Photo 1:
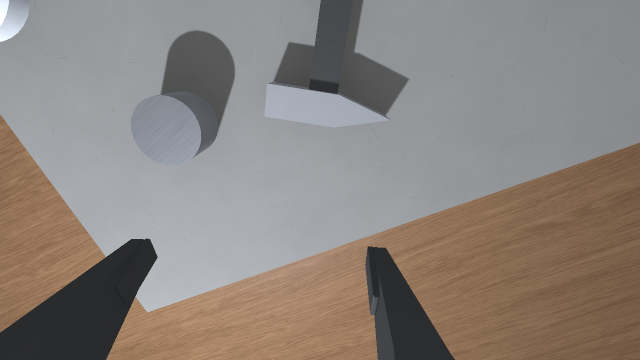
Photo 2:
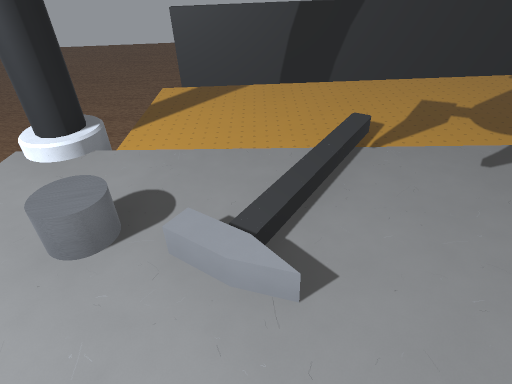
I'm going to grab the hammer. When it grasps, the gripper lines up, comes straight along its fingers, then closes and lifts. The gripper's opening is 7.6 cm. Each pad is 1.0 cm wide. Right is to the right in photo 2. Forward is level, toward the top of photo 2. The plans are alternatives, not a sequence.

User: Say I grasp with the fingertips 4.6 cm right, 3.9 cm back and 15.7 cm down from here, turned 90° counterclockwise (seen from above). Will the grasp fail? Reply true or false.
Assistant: true

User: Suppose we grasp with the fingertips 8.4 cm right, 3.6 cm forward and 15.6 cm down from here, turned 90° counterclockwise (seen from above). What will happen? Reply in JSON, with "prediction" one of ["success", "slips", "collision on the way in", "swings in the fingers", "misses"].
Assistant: {"prediction": "collision on the way in"}
